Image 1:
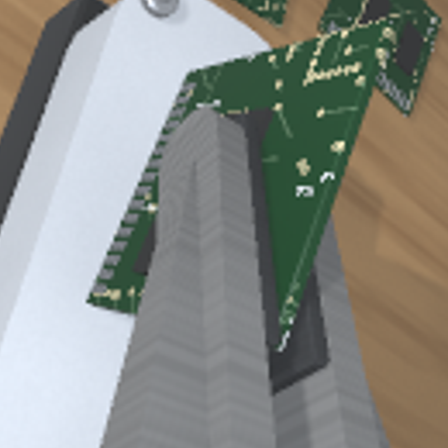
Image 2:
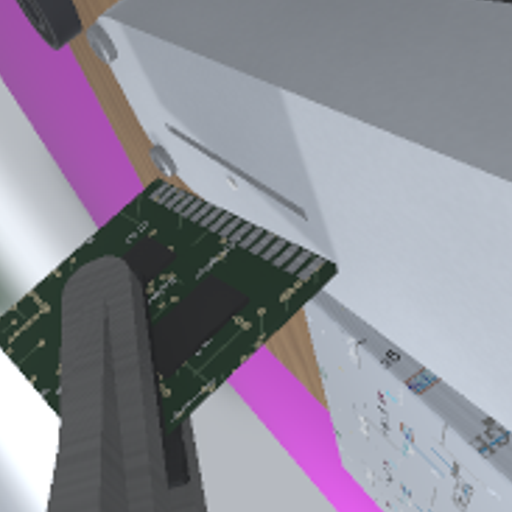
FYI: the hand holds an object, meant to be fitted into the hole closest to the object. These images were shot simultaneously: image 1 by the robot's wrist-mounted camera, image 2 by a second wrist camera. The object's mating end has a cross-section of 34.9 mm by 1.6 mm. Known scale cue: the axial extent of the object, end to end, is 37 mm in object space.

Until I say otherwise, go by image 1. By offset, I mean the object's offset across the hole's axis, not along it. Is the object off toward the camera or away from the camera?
toward the camera
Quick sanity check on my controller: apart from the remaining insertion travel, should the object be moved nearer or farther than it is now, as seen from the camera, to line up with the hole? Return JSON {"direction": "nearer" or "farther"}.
{"direction": "farther"}
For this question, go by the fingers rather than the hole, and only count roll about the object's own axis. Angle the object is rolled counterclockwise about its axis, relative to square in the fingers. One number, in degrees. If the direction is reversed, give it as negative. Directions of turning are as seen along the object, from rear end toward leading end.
-3
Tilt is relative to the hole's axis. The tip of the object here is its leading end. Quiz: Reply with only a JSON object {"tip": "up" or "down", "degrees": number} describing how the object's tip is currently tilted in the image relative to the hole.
{"tip": "up", "degrees": 8}
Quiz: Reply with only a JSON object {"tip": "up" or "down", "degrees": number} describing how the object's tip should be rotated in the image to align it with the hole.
{"tip": "down", "degrees": 8}
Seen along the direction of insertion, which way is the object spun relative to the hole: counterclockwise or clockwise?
It's spun clockwise.
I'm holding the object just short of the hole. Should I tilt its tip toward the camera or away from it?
Toward the camera.
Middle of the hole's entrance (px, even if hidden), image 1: (171, 180)
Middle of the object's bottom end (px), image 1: (143, 183)
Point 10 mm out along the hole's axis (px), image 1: (213, 165)
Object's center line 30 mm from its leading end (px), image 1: (290, 176)
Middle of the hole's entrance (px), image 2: (224, 163)
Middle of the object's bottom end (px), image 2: (235, 217)
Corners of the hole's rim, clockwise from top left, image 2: (163, 121), (303, 209), (308, 220), (167, 130)
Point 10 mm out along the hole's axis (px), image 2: (167, 206)
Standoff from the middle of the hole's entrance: 3.1 mm
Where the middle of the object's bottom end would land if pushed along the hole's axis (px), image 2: (253, 204)
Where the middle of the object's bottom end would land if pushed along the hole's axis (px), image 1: (131, 188)
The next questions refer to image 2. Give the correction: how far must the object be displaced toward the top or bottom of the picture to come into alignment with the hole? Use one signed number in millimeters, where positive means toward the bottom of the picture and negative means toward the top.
-7.1 mm
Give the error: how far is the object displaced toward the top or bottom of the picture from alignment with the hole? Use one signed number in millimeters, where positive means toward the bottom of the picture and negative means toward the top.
+7.1 mm
